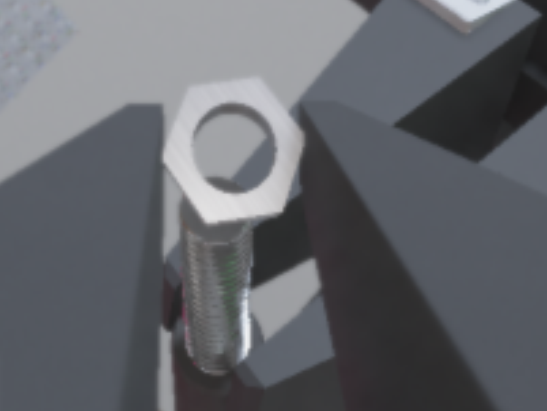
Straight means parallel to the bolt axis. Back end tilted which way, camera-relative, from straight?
Toward the camera.

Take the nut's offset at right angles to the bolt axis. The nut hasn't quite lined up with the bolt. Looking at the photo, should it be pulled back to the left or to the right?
It should be pulled back to the left.

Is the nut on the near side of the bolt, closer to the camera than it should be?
No

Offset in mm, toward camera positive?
-4.8 mm

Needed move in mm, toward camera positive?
4.8 mm
